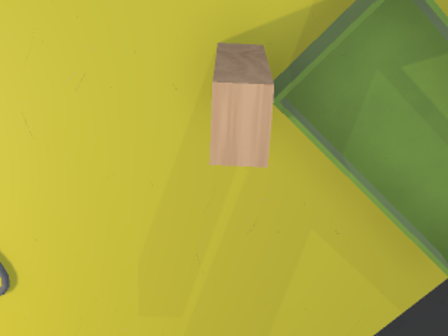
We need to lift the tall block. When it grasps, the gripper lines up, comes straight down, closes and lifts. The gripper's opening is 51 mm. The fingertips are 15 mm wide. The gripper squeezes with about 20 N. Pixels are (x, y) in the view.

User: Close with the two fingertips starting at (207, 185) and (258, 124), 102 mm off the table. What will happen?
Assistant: A finger hits the tall block on the way in.
